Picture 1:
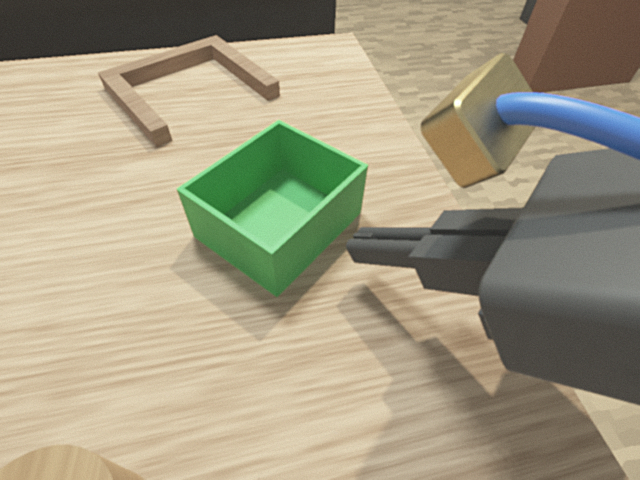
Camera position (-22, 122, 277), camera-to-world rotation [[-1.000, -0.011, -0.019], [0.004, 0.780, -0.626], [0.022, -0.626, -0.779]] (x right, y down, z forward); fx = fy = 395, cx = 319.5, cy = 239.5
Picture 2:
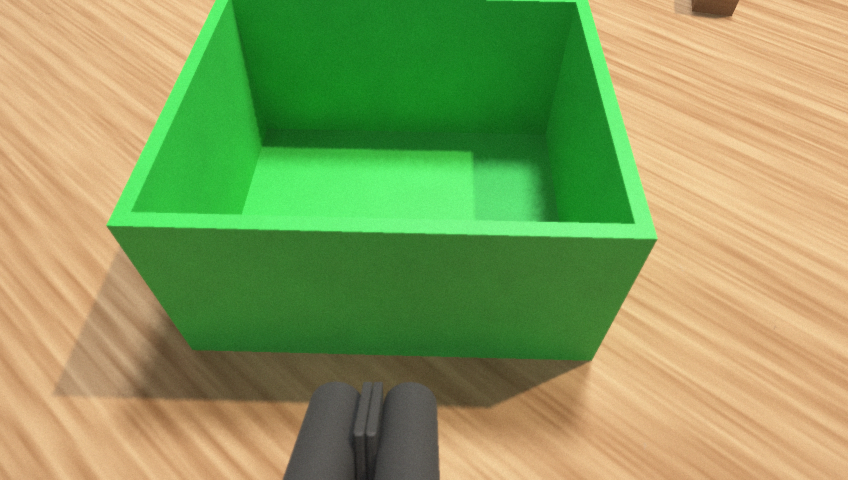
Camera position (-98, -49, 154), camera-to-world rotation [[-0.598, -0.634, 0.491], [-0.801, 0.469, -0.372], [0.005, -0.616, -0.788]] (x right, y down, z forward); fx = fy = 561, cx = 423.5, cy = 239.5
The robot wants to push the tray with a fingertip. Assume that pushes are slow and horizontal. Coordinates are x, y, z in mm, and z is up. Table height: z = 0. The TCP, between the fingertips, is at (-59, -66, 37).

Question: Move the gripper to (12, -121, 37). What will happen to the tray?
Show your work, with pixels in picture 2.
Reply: The push goes from (374, 425) to (396, 137).
In picture 2, it goes mostly up.
The center of mass is at (398, 180). Projected to the push's height, it's at (396, 148).
The push's line passes through the center of mass.
Pushing up, through the center of mass, slides it with almost no turn.
Answer: It slides along with almost no turn.

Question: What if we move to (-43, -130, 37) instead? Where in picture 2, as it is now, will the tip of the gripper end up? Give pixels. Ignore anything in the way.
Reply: (541, 236)

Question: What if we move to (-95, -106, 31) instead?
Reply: (627, 462)

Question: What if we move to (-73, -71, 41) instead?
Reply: (436, 459)

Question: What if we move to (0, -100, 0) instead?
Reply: (369, 265)

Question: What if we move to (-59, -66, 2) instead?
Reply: (382, 472)

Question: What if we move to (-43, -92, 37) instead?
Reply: (429, 309)

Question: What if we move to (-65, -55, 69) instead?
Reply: (325, 423)
